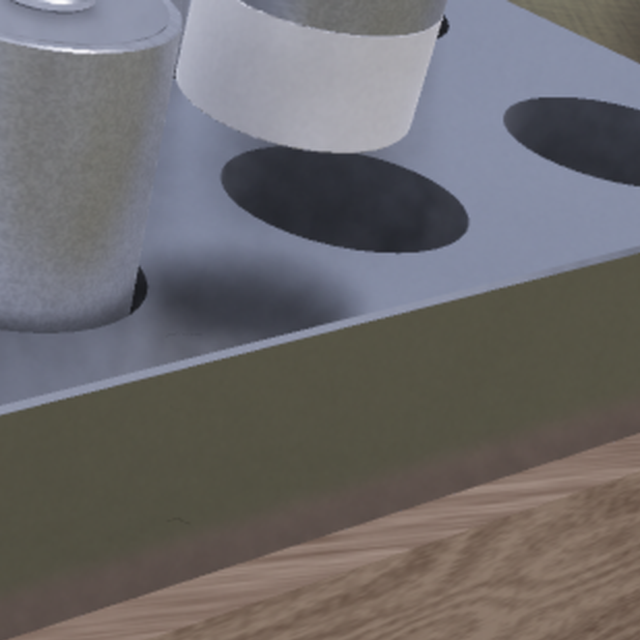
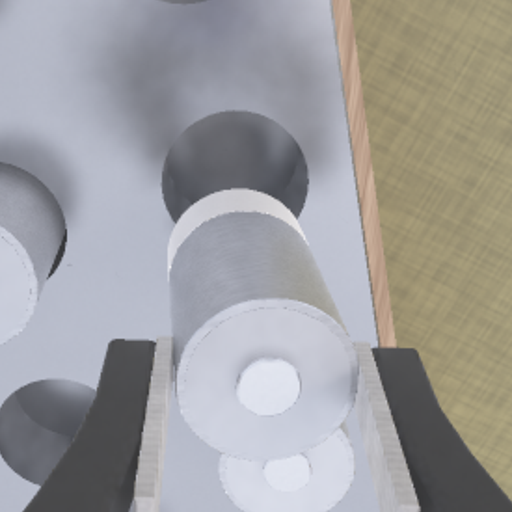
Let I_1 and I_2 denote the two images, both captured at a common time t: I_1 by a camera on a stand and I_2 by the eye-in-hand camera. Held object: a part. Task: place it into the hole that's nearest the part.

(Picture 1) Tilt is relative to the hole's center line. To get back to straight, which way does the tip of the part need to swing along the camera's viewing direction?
Toward the camera
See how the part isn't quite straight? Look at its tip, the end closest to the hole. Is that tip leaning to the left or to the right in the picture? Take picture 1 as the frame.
Left
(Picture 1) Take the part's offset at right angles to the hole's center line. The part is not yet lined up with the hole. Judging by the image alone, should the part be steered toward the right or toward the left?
Toward the right
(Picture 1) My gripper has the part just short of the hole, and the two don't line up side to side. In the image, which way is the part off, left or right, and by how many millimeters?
Left, 8.0 mm
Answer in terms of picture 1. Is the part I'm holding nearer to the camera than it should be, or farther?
It's nearer than it should be.
